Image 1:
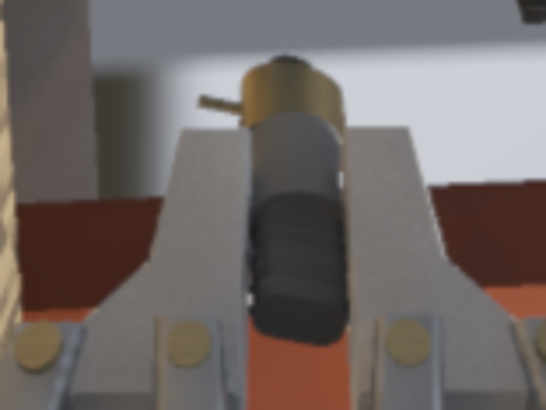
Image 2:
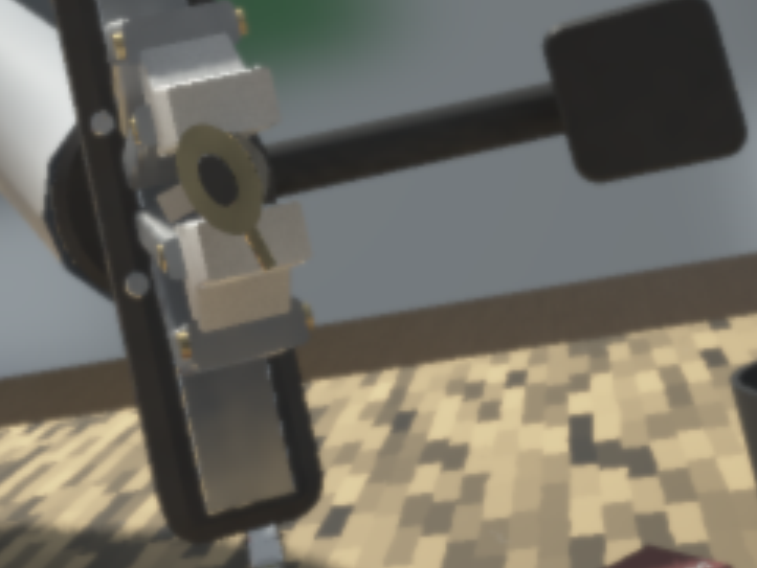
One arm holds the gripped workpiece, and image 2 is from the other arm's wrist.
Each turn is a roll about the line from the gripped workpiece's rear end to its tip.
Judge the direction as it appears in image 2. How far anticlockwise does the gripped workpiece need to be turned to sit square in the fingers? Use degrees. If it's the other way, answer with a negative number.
-16
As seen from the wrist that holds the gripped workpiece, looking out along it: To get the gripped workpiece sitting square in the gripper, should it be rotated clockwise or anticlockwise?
Anticlockwise
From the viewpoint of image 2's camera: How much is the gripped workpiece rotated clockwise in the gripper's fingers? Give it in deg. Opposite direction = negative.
-16
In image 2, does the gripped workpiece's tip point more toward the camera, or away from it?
Toward
